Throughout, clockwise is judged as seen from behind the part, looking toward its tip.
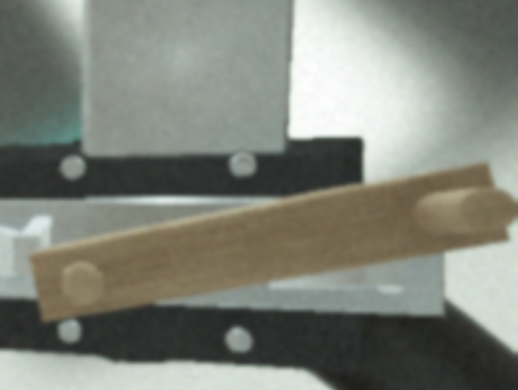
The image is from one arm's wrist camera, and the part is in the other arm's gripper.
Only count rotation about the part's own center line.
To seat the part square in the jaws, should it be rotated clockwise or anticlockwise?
Anticlockwise
